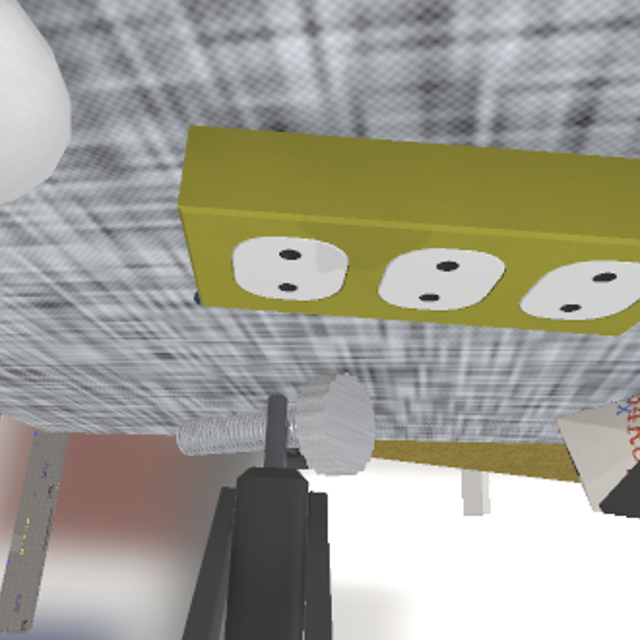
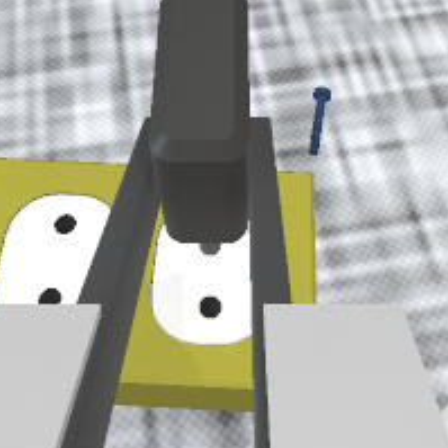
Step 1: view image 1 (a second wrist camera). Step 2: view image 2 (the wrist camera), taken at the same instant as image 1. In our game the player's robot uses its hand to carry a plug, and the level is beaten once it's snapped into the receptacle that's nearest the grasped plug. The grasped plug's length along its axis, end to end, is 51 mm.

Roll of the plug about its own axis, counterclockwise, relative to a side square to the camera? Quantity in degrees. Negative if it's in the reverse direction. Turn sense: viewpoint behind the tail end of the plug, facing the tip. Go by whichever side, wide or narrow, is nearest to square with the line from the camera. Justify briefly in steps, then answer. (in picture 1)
Across its tip, its midline runs from (270, 408) to (287, 408)
Square to the camera, that would run from (270, 408) to (287, 409)
So it's rolled about 2° counterclockwise
=> 2

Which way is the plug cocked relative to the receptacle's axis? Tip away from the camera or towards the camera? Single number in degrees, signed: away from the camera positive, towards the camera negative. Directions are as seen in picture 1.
2

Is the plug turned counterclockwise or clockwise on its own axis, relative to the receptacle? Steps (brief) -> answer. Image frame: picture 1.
Across its tip, its midline runs from (270, 408) to (287, 408)
Matched to the receptacle, that would run from (270, 408) to (287, 409)
So it's rolled about 2° counterclockwise
=> Counterclockwise

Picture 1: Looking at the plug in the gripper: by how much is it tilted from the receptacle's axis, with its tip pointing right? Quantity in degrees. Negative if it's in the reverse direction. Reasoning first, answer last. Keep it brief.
Tip at (278, 408)
30 mm back along its center line: (271, 544)
If it were straight, that would be at (269, 545)
The difference has a component of 2.3 px right
At about 4.66 px/mm, that's 2.3 / 4.66 = 0.5 mm
Its tail end leans asin(0.5 / 30) = 1° that way, so its tip points left
=> -1
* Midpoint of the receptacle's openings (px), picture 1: (289, 272)
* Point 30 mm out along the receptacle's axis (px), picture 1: (280, 386)
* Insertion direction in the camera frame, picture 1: [0.06, -0.92, 0.38]
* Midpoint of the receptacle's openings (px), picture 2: (212, 268)
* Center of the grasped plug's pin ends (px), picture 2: (211, 201)
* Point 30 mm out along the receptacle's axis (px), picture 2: (211, 213)
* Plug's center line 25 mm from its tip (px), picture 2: (207, 143)
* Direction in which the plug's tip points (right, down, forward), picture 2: [0.00, 0.60, 0.80]
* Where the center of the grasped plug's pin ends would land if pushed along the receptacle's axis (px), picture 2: (213, 268)
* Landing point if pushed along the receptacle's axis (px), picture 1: (288, 272)

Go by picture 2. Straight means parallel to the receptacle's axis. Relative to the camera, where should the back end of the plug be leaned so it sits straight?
Away from the camera
